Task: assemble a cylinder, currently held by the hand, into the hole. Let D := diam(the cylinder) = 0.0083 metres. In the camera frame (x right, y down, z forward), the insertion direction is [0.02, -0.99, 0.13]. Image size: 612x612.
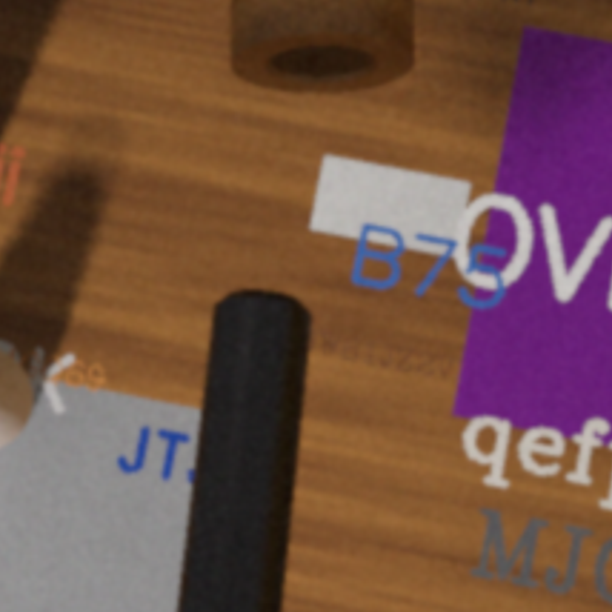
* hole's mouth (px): (321, 65)
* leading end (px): (264, 300)
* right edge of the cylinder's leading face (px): (302, 304)
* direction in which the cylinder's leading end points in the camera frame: [0.13, -0.96, 0.24]
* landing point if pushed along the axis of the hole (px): (267, 71)
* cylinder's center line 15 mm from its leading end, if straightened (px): (262, 482)

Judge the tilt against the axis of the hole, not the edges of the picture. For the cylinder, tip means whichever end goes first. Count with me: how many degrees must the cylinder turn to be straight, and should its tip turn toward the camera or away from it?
7 degrees, toward the camera.

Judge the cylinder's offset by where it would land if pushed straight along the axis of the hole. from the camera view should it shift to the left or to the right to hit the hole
to the right

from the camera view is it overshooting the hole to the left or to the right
to the left
